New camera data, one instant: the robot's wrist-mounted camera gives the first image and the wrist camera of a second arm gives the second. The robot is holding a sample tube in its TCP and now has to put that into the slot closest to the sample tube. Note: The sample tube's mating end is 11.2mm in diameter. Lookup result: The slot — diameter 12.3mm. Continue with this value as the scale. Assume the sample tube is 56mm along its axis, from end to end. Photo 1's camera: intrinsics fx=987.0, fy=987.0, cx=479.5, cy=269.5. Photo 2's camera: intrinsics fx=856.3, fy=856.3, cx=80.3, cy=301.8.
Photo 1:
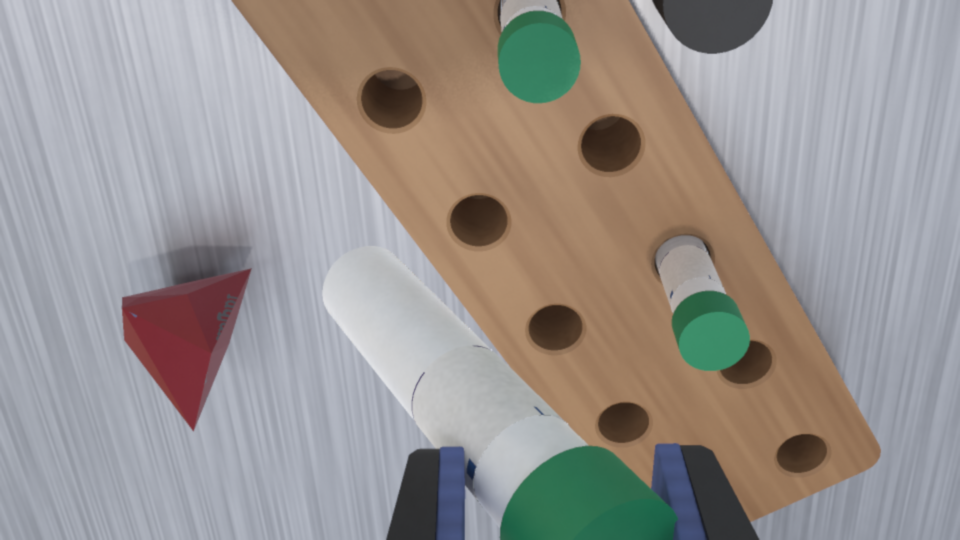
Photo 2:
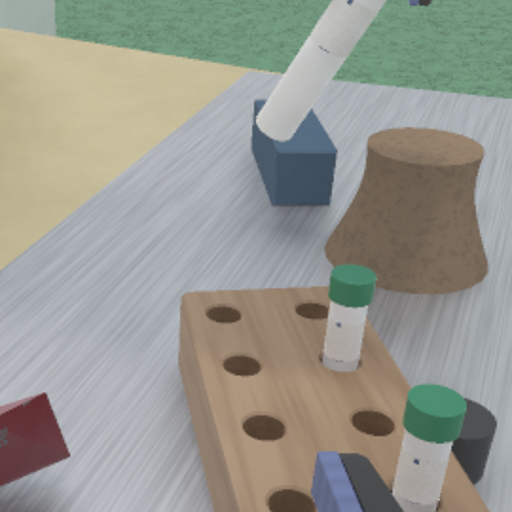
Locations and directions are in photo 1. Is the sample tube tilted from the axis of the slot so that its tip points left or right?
left

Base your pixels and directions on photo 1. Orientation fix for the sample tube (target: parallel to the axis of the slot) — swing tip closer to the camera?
yes

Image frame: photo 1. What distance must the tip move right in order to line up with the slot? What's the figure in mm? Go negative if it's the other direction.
-1.0

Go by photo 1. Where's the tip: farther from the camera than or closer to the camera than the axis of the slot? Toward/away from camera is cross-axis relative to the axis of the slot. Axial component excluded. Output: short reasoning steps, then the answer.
Photo 1: tip at [361, 283], slot at [391, 101]
Photo 2: tip at [272, 129], slot at [242, 363]
Let g be the gap along the axis, d the offset away from photo 1's camera, and s the offset to the right in photo 1
s ≈ 1.0 mm
In photo 1 it looks 23.4 mm out along the axis: 0.34 g + 0.94 d - 0.01 s = 23.4
In photo 2 it looks 66.1 mm out along the axis: 0.83 g - 0.47 d - 0.29 s = 66.1
Solving: g = 78.1 mm, d = -3.3 mm
Final answer: closer
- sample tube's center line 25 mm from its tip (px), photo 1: [448, 379]
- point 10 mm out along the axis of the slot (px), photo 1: [387, 118]
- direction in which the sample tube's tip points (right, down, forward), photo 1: [-0.47, -0.41, 0.78]
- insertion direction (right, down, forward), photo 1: [-0.01, -0.49, 0.87]
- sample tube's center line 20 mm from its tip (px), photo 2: [312, 70]
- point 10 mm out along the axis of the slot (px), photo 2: [244, 337]
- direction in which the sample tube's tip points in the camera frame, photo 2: [-0.39, 0.67, 0.63]
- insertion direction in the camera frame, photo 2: [0.02, 0.86, 0.50]
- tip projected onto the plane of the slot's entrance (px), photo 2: [251, 360]
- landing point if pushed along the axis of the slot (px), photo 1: [400, 85]

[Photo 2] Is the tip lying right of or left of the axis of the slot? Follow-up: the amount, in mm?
2.7 mm right

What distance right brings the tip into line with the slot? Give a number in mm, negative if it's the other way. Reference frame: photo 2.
-2.7
